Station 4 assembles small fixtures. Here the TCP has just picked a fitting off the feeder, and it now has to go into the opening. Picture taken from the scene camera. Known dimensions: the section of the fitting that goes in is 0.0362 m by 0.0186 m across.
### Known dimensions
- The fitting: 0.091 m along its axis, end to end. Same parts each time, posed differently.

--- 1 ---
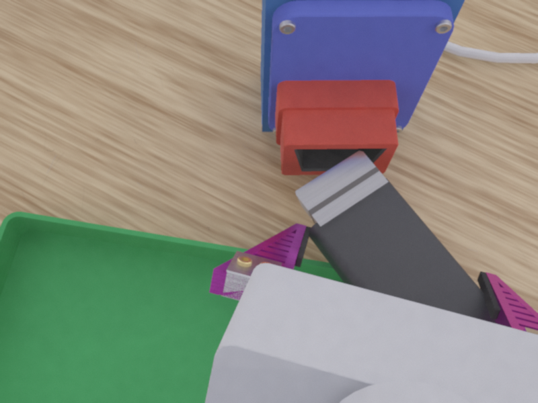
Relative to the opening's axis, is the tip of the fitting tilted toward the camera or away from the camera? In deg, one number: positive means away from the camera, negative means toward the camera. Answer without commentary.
-5
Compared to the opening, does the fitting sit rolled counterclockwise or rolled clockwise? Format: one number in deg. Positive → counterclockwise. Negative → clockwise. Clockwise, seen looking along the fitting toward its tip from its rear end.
+1
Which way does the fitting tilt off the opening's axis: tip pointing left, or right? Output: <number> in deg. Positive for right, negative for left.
-33
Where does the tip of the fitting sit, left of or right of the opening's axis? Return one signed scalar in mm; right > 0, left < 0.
-5.8
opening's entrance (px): (337, 160)
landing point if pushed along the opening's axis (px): (324, 159)
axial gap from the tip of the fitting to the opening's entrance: 9.8 mm

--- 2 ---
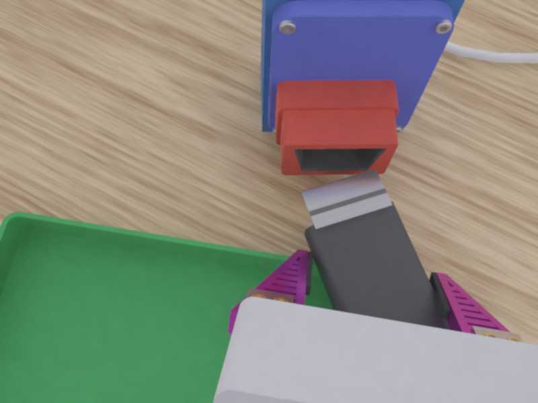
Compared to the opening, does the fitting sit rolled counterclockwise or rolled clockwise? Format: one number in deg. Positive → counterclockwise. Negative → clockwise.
0
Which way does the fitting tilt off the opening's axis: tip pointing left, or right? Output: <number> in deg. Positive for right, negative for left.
-17
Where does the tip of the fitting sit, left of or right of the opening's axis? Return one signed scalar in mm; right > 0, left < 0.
-1.7
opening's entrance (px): (337, 160)
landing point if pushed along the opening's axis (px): (334, 169)
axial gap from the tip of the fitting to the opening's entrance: 9.5 mm

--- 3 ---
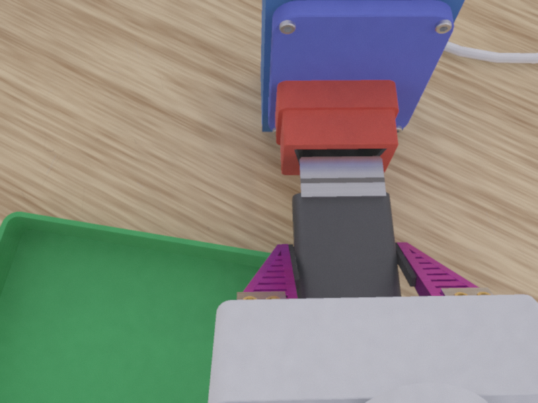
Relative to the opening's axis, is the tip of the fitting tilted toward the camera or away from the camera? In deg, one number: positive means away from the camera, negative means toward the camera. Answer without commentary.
0
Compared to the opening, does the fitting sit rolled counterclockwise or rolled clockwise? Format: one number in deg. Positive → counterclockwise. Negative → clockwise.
0
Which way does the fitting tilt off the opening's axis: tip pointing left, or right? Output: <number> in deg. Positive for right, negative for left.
0
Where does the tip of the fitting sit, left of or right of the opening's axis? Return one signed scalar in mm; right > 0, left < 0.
0.0
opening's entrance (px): (337, 160)
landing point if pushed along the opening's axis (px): (337, 160)
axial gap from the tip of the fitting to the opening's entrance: 2.6 mm

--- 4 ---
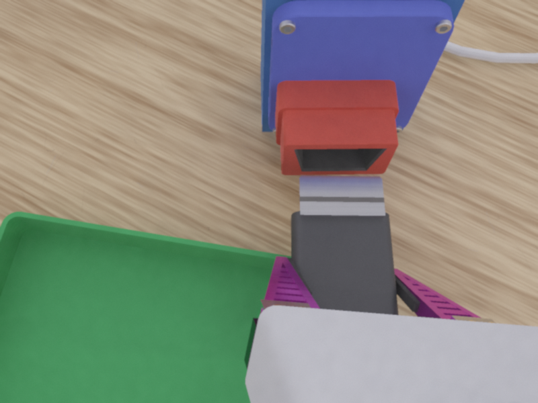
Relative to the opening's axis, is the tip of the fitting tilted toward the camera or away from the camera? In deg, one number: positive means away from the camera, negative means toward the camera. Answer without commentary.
+3
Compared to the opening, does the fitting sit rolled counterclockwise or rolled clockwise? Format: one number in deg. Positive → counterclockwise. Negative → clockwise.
0
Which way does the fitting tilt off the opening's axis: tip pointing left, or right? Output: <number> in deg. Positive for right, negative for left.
+1
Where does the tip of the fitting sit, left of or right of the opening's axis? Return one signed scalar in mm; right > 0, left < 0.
-0.6
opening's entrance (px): (337, 160)
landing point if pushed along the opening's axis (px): (336, 163)
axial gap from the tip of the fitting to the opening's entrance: 10.9 mm

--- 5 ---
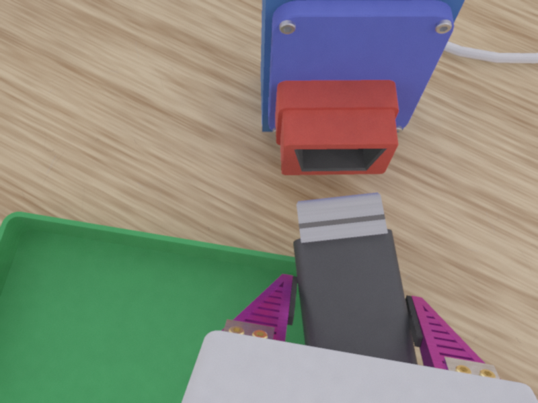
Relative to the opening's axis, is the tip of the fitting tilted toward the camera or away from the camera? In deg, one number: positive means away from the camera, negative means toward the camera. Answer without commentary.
0
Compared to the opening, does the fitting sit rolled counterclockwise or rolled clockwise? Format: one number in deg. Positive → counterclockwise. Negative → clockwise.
+5
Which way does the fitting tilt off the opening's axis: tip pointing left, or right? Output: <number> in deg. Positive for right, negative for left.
-4
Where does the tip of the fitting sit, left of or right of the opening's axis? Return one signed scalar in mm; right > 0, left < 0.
-1.7
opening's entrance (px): (337, 160)
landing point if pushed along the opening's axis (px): (333, 163)
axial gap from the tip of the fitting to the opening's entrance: 20.8 mm

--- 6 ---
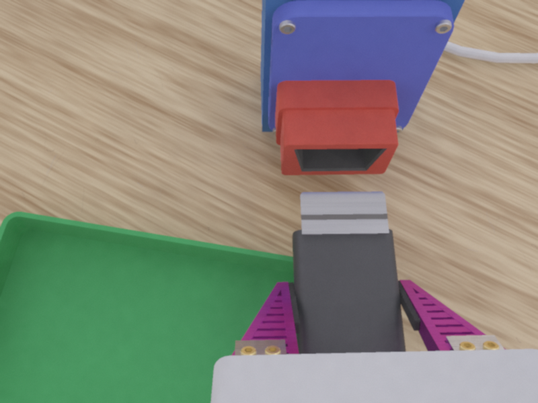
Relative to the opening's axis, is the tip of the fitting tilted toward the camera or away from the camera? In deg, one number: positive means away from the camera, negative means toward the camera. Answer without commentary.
0
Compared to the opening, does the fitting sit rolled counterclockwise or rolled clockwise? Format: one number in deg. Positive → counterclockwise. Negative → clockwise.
0
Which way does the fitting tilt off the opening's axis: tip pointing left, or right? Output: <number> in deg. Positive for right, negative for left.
0
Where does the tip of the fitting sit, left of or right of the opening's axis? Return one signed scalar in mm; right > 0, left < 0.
-0.5
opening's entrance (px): (337, 160)
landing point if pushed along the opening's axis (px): (336, 160)
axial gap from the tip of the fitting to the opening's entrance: 19.5 mm

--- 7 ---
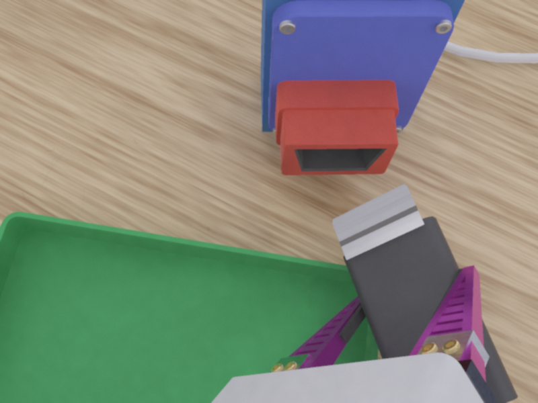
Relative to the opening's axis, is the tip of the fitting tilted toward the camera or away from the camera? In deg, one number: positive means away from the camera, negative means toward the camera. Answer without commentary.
-4
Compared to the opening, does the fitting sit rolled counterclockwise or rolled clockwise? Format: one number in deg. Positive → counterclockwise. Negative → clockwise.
+33
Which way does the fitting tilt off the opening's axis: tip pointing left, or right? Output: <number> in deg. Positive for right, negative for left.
-16
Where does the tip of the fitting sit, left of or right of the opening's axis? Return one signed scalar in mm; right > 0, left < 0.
+14.6
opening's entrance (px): (337, 160)
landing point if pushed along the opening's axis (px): (369, 159)
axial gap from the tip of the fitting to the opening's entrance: 22.7 mm
